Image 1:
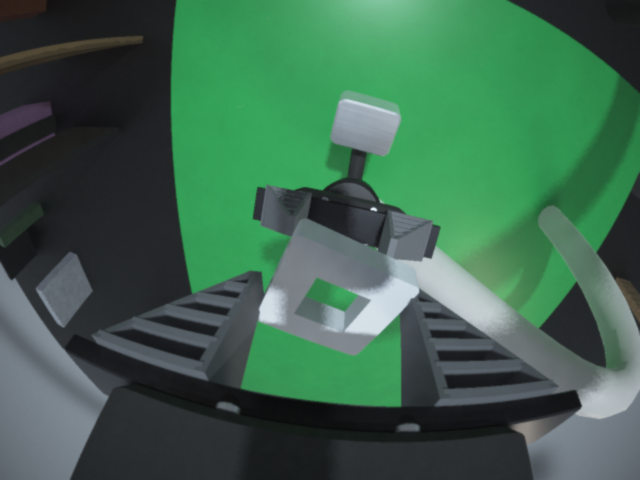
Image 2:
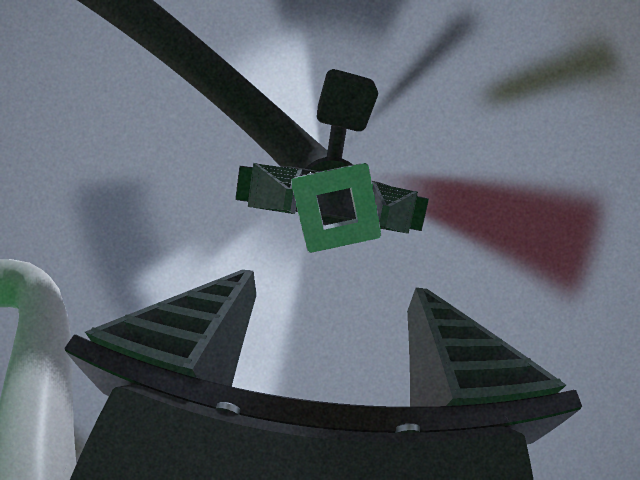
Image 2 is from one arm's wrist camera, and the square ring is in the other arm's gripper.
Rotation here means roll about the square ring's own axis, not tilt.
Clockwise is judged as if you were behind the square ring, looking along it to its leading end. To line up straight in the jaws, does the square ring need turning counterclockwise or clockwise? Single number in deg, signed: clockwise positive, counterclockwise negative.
-22
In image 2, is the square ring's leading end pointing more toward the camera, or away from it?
Toward
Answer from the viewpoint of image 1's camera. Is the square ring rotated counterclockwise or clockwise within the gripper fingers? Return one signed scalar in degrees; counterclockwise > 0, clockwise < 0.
-22
